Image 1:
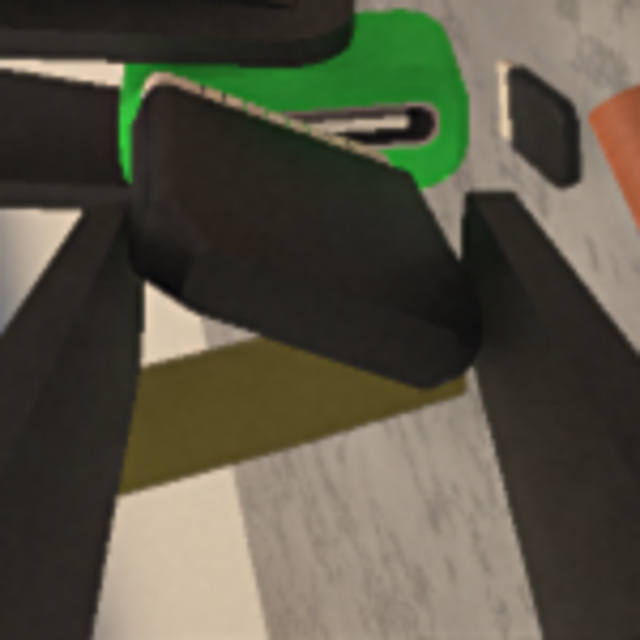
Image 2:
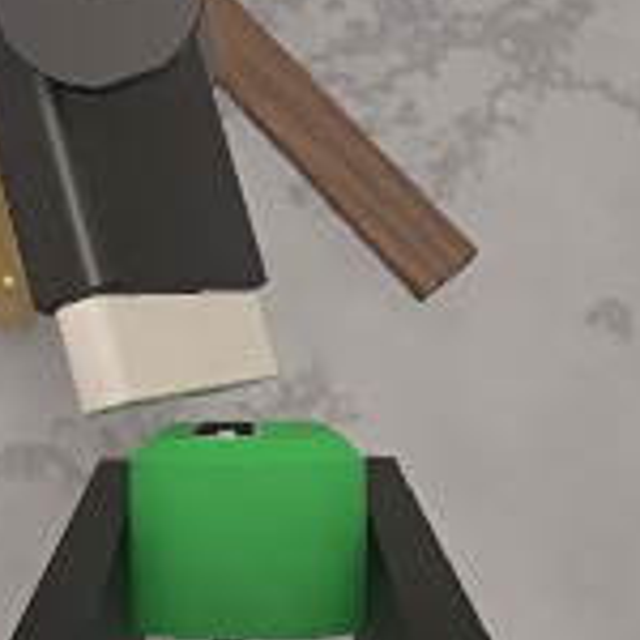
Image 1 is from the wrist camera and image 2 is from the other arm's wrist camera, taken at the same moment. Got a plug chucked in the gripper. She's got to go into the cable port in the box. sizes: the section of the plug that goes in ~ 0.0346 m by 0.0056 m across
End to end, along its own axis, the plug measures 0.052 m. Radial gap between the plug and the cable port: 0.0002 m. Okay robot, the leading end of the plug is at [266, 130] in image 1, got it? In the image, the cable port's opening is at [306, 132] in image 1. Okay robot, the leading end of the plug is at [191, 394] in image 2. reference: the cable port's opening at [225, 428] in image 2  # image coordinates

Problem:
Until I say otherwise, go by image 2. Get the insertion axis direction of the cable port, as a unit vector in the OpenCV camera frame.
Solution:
[0.01, 0.99, -0.13]
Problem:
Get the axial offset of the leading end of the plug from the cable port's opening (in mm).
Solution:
3.6 mm
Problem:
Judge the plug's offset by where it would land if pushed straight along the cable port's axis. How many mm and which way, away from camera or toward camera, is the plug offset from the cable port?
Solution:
5.4 mm toward the camera.
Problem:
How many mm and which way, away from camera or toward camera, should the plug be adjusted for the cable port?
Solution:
5.4 mm away from the camera.
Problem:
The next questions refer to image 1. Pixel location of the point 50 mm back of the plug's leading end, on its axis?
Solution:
[319, 312]
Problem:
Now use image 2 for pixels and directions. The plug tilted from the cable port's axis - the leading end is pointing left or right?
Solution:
Right
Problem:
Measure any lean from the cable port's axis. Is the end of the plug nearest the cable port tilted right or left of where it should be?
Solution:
right
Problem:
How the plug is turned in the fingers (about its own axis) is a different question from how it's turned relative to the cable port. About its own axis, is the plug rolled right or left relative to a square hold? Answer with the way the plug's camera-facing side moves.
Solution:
Left
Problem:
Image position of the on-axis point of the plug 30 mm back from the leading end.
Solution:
[114, 120]
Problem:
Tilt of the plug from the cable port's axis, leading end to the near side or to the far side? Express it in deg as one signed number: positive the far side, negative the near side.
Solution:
-3.9
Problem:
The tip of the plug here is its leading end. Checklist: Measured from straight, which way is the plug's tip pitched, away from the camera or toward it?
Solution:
The tip is pitched 3.9° toward the camera.
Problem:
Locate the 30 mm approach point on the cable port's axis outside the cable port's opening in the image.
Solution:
[223, 147]
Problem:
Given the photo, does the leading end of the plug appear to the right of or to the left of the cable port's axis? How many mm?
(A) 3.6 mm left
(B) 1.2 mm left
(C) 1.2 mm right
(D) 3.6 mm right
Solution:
A
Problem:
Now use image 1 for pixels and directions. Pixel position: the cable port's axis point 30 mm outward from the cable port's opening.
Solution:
[328, 285]
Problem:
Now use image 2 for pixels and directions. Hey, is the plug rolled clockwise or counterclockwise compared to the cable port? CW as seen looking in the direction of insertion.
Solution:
Clockwise
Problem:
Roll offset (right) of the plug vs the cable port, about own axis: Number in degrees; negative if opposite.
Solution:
-26.7
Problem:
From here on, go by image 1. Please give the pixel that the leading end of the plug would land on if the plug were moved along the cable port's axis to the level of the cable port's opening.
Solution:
[265, 114]
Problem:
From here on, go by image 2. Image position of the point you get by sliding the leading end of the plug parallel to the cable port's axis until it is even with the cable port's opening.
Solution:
[191, 430]
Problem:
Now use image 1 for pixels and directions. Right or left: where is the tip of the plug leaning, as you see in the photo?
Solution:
left
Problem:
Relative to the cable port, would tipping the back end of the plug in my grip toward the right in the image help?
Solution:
No
